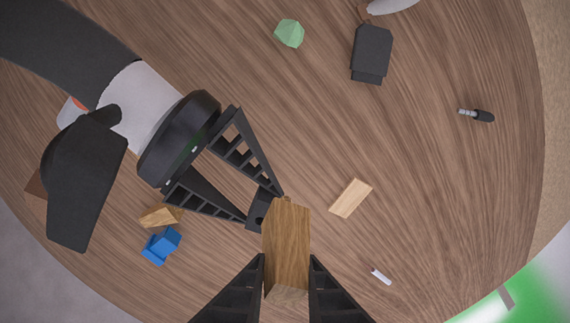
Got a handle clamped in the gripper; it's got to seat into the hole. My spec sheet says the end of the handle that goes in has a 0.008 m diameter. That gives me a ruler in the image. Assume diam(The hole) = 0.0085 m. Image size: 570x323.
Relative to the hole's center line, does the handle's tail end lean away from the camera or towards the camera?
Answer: Towards
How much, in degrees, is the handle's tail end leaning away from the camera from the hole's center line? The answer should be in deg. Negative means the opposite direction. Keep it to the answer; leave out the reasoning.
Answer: -4
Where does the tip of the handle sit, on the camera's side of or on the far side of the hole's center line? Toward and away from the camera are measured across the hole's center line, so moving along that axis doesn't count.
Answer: Camera's side
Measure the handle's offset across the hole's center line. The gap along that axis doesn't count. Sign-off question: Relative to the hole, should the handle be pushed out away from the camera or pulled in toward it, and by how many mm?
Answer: Out away from the camera, 22.8 mm
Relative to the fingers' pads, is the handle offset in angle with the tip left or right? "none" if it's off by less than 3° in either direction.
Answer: none
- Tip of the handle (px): (285, 199)
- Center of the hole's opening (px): (260, 221)
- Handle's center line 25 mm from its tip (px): (285, 221)
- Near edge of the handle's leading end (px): (286, 195)
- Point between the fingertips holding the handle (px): (285, 257)
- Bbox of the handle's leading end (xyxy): [280, 195, 291, 204]
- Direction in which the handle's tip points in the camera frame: [0.00, -0.39, 0.92]
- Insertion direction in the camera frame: [0.02, -0.45, 0.89]
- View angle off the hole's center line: 42°
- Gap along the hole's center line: 0.4 mm
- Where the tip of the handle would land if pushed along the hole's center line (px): (285, 199)
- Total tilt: 4°
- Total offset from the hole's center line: 28.2 mm
